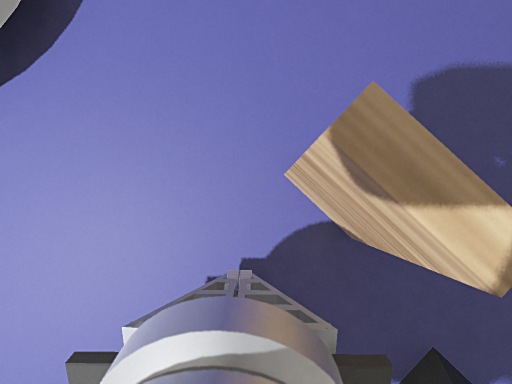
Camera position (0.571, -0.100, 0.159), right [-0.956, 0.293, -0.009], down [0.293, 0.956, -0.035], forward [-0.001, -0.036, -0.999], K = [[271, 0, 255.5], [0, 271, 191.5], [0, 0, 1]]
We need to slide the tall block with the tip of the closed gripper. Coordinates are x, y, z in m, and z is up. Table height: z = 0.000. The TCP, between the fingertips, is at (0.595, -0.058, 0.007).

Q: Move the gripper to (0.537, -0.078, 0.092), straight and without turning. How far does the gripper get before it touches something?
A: About 0.076 m
